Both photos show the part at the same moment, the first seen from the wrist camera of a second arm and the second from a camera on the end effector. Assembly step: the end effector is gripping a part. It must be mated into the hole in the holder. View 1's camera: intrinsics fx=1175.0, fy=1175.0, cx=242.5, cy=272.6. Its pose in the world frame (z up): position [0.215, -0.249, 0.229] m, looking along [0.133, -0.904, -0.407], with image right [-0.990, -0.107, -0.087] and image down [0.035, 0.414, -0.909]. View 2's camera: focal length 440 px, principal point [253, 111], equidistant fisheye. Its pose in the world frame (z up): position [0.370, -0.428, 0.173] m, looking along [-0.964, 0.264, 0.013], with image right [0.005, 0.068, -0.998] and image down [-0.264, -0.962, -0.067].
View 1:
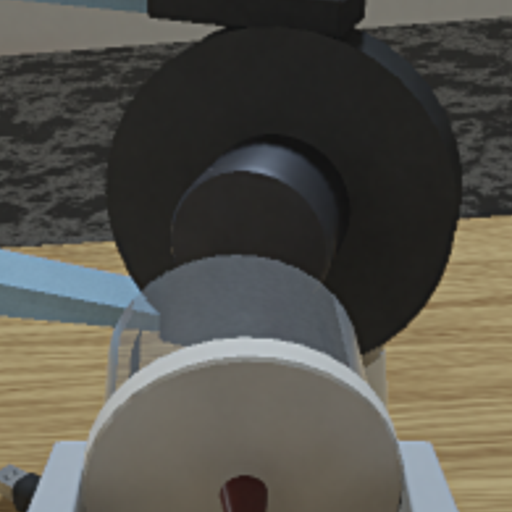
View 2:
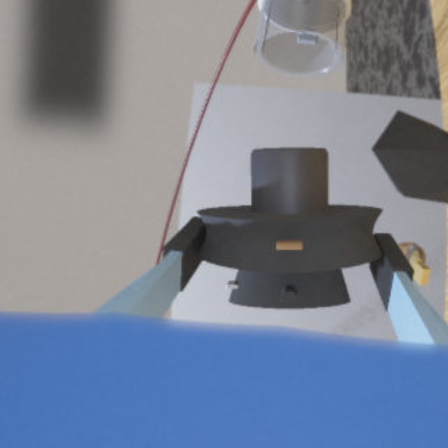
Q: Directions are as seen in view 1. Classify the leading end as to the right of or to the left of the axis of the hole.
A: right
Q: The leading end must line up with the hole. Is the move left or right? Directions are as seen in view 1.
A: left
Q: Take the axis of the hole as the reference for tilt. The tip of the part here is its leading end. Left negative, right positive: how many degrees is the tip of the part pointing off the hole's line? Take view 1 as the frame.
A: -16°
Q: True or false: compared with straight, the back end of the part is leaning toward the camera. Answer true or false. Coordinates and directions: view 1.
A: false
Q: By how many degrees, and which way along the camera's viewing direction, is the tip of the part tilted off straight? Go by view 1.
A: 9° toward the camera
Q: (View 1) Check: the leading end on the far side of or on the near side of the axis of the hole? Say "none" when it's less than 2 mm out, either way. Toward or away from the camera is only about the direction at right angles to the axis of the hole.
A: none
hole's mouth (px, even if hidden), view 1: [233, 366]
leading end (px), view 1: [247, 247]
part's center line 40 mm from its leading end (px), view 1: [300, 171]
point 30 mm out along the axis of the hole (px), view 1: [224, 250]
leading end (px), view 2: [289, 149]
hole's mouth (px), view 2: [298, 55]
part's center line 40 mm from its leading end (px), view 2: [289, 277]
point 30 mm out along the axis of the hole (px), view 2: [288, 139]
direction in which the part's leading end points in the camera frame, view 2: [0.00, -0.99, 0.14]
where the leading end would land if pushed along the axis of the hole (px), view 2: [300, 60]
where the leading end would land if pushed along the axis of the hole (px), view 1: [262, 369]
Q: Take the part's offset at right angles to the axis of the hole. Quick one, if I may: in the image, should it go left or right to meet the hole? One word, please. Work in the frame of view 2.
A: left
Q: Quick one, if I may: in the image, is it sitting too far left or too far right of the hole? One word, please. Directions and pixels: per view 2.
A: right
